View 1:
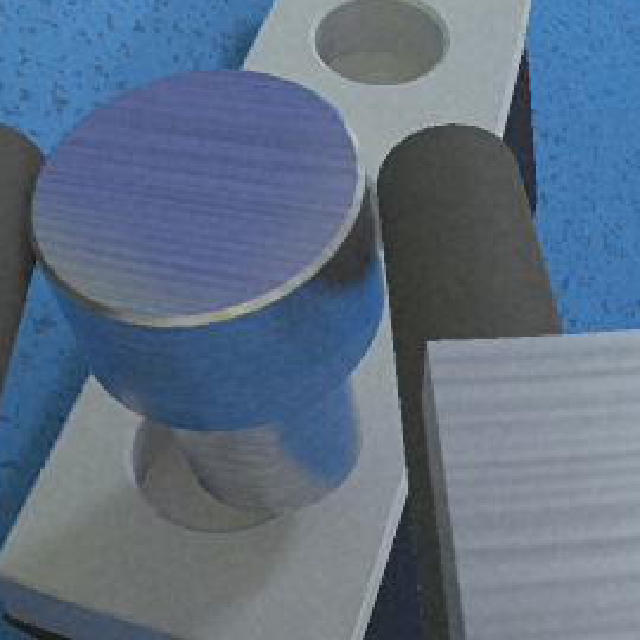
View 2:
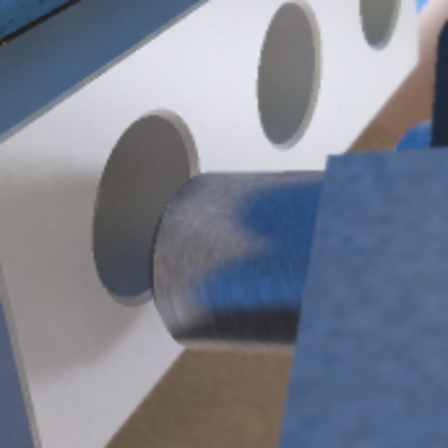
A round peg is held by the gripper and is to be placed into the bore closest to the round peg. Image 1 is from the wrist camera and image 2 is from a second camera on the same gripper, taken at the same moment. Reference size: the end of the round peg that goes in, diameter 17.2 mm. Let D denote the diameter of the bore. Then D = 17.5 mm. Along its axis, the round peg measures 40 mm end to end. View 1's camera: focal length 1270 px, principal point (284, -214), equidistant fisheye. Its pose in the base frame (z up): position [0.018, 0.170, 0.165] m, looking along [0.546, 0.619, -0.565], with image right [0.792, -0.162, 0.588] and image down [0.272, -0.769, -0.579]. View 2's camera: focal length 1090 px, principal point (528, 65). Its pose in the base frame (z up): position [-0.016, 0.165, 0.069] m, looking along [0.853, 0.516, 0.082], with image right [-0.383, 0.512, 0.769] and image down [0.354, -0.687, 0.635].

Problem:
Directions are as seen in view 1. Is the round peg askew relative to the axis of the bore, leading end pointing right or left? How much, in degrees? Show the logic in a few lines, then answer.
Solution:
Leading end at (277, 446)
30 mm back along its center line: (218, 266)
If it were straight, that would be at (275, 268)
The difference has a component of 57.2 px left
At about 12.52 px/mm, that's 57.2 / 12.52 = 4.6 mm
Its rear end leans asin(4.6 / 30) = 9° that way, so its leading end points right
So: Right, 9°
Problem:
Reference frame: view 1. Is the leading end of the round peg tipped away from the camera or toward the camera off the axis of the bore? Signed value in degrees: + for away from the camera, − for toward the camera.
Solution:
-1
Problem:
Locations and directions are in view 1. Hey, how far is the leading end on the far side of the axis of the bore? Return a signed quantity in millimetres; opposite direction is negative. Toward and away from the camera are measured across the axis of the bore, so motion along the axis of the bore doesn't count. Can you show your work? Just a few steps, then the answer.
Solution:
View 1: leading end at (277, 446), bore at (218, 450)
View 2: leading end at (191, 259), bore at (150, 206)
Let g be the gap along the axis, d the offset away from view 1's camera, and s the offset to the right in view 1
s ≈ 5.8 mm
In view 1 it looks 0.0 mm out along the axis: 0.48 g + 0.88 d - 0.04 s = 0.0
In view 2 it looks 4.7 mm out along the axis: 0.87 g + 0.29 d + 0.4 s = 4.7
Solving: g = 3.2 mm, d = -1.5 mm
So: -1.5
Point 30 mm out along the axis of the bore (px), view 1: (204, 279)
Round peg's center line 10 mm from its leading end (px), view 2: (281, 261)
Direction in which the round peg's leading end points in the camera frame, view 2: [-0.96, 0.04, 0.29]
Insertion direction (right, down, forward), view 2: [-0.98, -0.09, 0.20]
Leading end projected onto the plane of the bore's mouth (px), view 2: (162, 255)
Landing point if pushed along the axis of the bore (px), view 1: (277, 461)
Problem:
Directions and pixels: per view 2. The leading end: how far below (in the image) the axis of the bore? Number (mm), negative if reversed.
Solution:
4.5
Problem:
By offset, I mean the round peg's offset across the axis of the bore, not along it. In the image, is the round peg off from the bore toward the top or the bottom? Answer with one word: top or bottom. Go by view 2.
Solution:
bottom
